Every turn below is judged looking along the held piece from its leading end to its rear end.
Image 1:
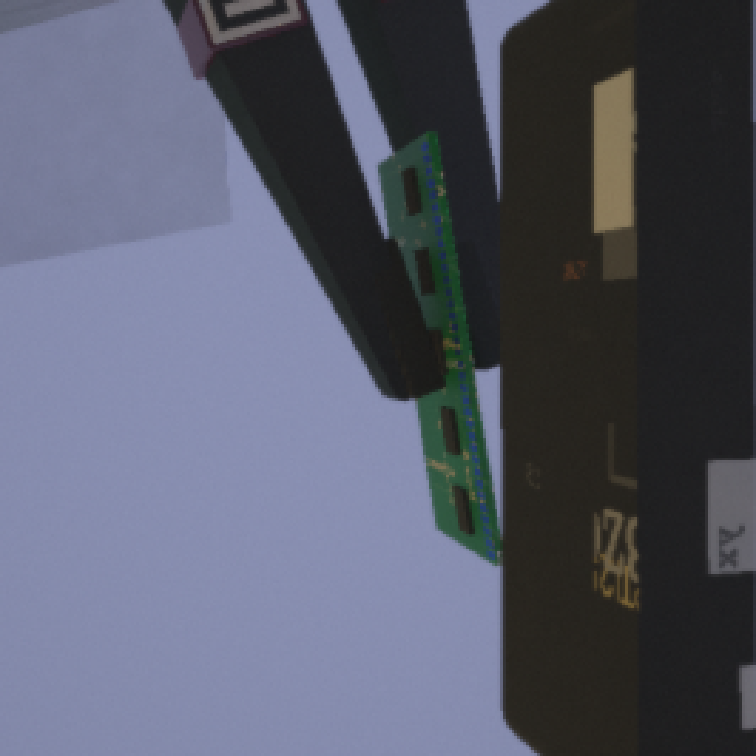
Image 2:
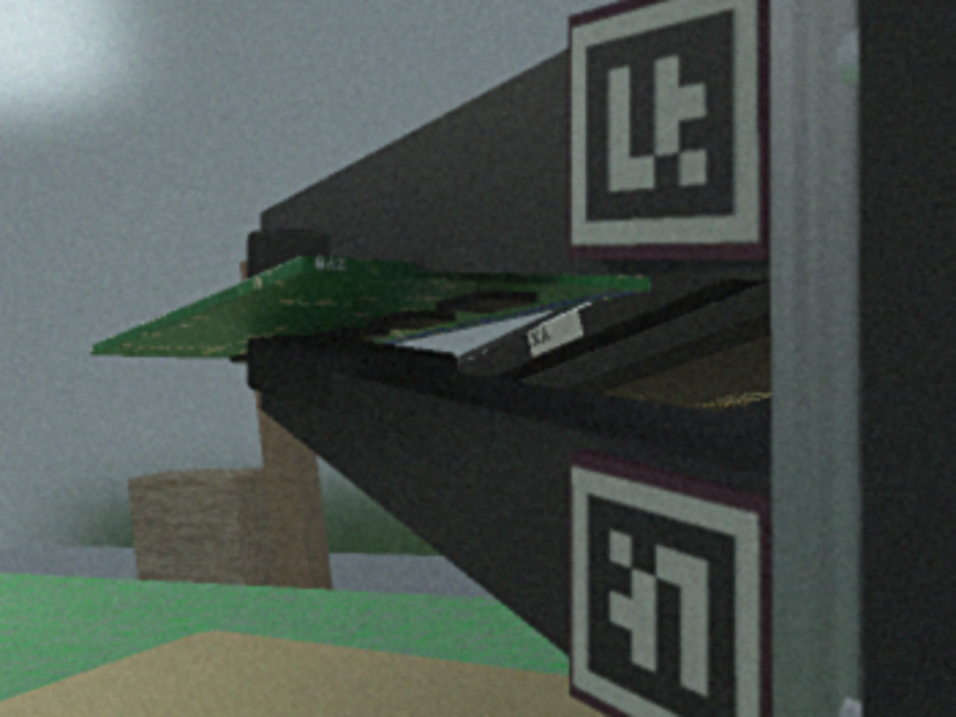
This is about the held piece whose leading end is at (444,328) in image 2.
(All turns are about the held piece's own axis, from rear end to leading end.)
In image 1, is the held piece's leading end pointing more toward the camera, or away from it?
Toward

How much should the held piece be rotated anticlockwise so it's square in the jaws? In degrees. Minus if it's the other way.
11

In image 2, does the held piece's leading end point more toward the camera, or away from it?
Away
